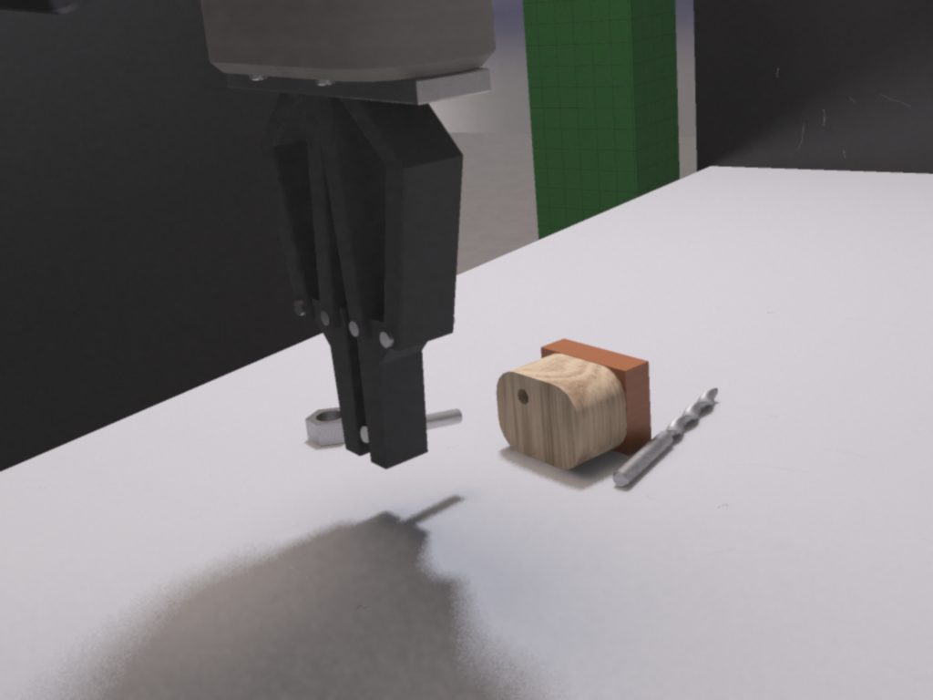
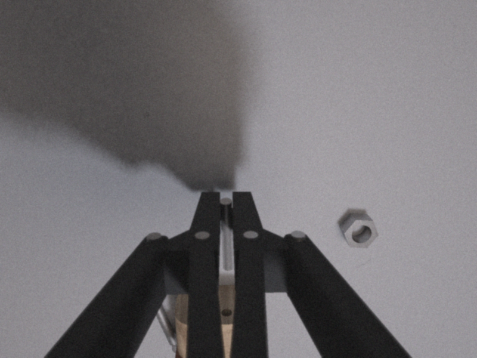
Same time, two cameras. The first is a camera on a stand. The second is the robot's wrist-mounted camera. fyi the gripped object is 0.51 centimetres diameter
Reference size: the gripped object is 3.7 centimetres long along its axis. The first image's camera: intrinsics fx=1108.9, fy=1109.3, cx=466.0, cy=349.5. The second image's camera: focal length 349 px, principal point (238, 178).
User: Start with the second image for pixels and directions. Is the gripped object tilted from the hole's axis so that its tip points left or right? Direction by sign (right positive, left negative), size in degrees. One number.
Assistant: 1
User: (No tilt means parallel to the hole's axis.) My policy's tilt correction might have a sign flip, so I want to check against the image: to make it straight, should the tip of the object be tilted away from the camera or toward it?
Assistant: The tip should be tilted toward the camera.
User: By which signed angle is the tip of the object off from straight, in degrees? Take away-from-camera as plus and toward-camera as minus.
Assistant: +10°
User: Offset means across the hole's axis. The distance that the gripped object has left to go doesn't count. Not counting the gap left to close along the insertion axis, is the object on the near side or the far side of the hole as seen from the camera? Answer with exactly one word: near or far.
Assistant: near
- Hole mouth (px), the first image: (523, 396)
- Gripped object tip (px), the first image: (457, 416)
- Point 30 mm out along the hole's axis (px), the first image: (455, 423)
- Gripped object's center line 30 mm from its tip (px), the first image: (384, 430)
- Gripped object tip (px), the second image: (228, 266)
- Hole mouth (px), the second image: (226, 312)
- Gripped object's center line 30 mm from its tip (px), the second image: (226, 214)
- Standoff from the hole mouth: 28.1 mm
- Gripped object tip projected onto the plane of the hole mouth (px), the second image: (228, 315)
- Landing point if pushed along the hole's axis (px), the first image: (520, 390)
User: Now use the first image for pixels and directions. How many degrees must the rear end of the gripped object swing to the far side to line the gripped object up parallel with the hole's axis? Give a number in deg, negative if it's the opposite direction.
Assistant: 6
